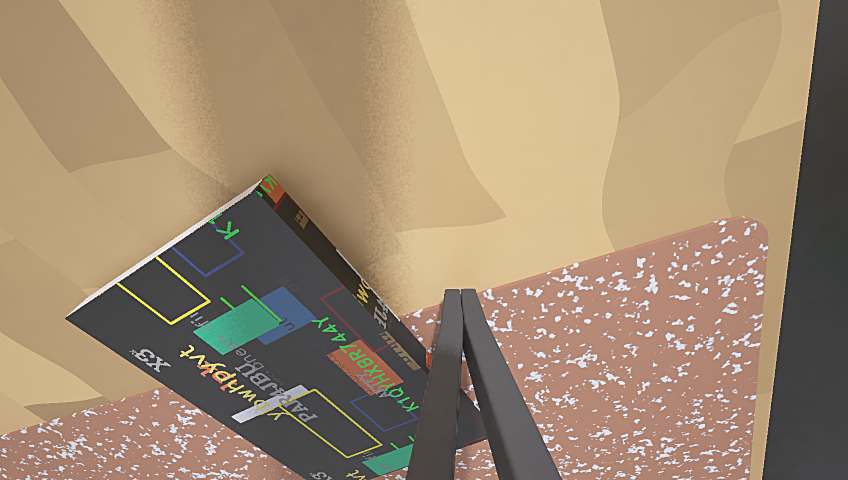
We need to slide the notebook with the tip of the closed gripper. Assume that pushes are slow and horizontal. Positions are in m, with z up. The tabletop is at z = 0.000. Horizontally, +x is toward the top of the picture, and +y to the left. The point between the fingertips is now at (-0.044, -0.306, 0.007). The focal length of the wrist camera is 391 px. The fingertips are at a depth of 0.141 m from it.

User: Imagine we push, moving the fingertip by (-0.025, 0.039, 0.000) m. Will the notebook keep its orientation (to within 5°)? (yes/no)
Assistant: yes

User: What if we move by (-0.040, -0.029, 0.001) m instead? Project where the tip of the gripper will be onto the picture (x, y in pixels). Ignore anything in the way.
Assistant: (524, 380)
